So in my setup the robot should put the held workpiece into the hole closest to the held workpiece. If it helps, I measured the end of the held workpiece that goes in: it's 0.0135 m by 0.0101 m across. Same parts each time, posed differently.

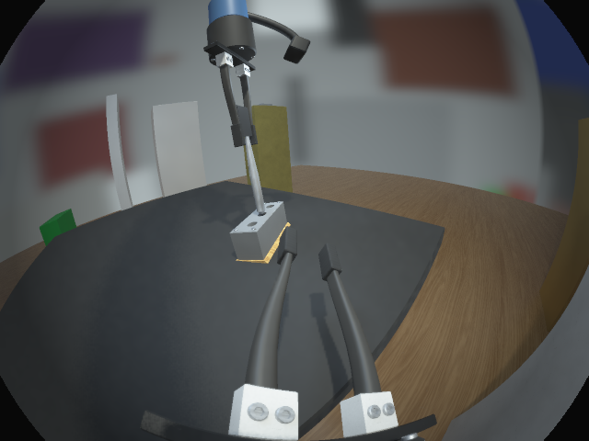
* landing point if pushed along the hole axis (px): (262, 214)
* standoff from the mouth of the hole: 1.6 mm

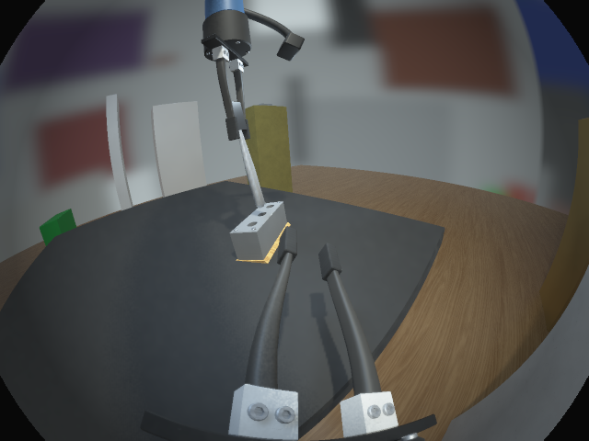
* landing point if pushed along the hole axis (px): (263, 215)
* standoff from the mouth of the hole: 11.3 mm

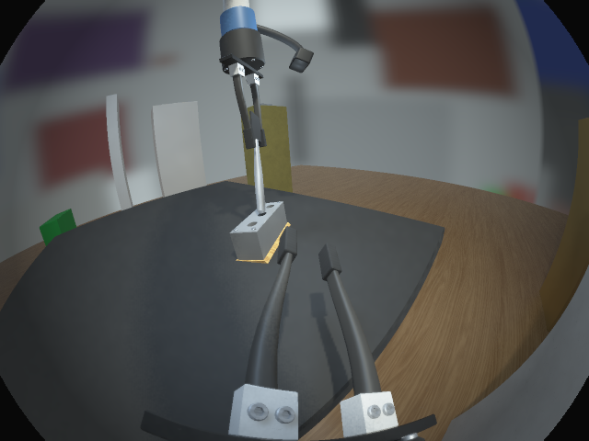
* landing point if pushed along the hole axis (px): (261, 214)
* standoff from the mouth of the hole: 1.4 mm

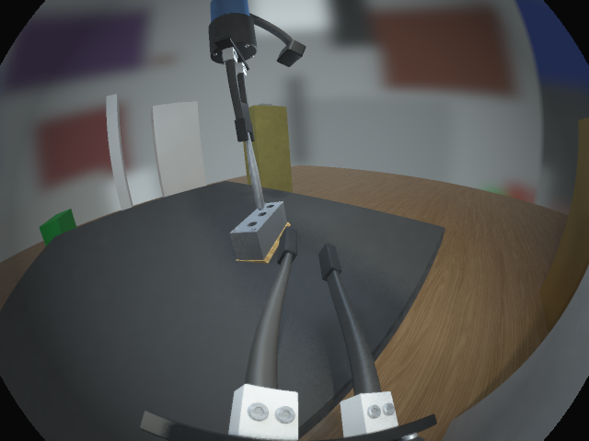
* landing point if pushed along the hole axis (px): (262, 214)
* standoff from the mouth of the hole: 6.8 mm

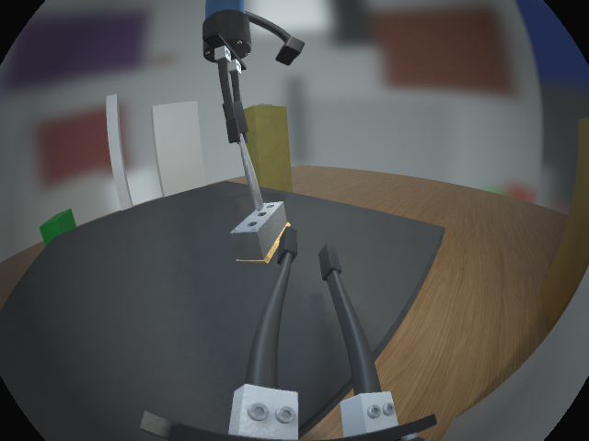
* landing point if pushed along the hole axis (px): (261, 214)
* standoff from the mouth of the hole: 6.6 mm

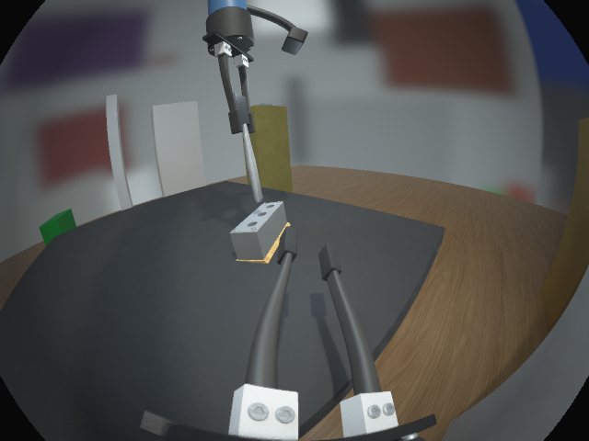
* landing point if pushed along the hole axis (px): (261, 214)
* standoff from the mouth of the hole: 17.9 mm

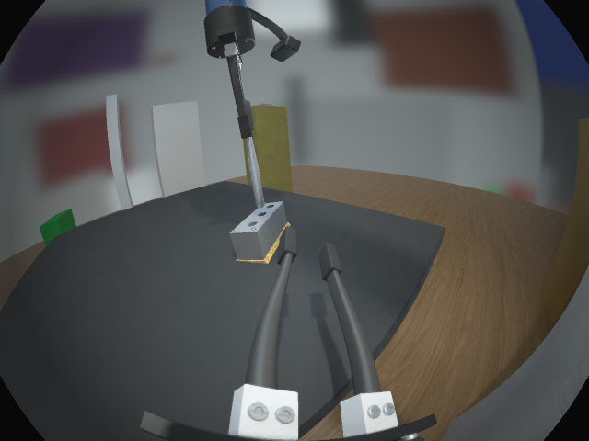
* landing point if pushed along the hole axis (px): (262, 215)
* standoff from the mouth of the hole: 11.3 mm

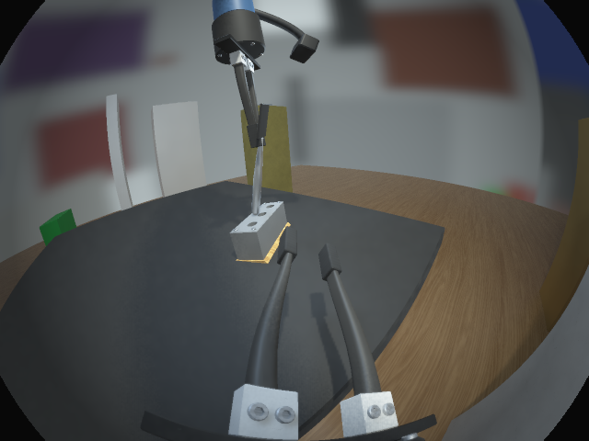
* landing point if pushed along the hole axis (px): (255, 214)
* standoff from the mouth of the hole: 1.3 mm
